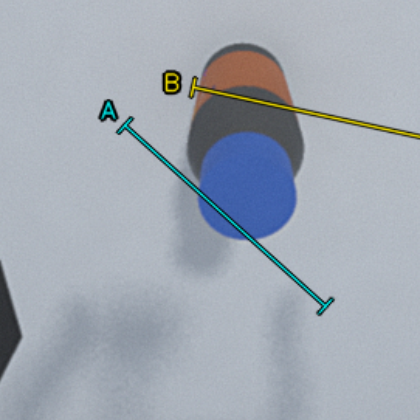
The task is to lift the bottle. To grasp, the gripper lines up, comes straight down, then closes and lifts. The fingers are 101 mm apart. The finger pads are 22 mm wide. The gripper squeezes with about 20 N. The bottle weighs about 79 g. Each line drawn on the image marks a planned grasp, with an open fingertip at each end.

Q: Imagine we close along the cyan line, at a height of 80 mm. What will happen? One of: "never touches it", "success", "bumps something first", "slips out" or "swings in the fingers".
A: slips out
